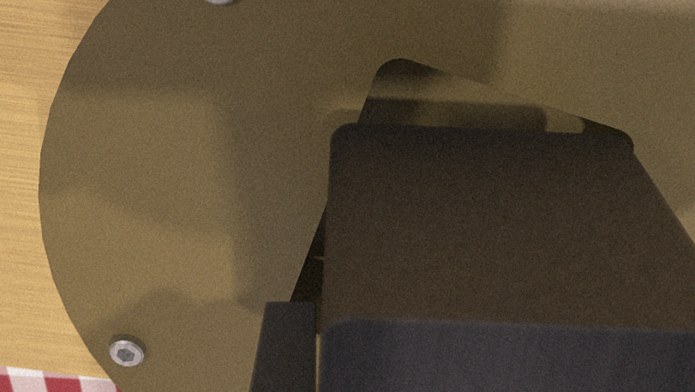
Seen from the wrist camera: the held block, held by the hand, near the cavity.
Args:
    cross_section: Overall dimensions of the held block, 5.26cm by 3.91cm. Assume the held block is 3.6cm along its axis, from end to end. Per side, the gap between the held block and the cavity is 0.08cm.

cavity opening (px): (445, 239)
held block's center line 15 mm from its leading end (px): (472, 363)
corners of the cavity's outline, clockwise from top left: (383, 51), (643, 137), (493, 384), (280, 323)
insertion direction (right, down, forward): [0.05, -0.49, 0.87]
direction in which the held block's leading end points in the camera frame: [0.01, -0.51, 0.86]
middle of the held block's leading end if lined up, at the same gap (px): (451, 290)
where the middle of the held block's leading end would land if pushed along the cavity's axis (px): (451, 235)
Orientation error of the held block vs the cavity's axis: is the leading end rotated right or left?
left
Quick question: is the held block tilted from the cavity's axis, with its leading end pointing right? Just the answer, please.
no
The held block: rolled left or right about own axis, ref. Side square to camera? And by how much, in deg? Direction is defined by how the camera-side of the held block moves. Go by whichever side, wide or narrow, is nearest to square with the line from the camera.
right, 15.5°
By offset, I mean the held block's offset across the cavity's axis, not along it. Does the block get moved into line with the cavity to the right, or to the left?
left
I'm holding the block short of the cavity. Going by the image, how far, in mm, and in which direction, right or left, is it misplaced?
0.9 mm, right
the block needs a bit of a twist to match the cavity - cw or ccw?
cw
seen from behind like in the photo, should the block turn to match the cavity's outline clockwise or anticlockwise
clockwise
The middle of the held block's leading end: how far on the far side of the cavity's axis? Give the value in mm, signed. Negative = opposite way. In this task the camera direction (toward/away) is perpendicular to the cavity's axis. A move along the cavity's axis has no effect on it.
-0.6
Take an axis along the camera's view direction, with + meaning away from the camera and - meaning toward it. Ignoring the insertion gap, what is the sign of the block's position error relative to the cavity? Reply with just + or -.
-
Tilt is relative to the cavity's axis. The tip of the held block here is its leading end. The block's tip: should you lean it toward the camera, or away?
away
